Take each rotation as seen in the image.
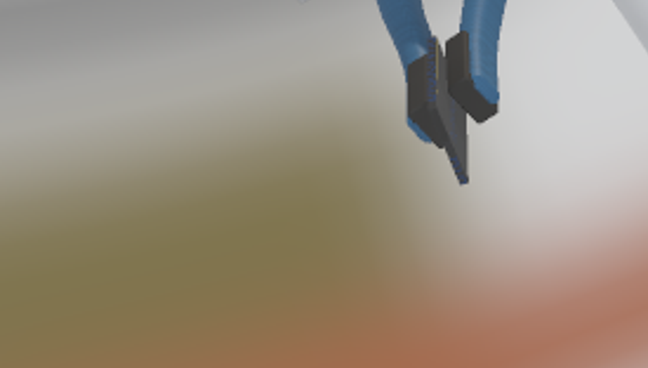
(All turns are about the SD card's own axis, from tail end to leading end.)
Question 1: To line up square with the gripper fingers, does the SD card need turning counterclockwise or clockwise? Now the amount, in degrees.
counterclockwise, 18.1°
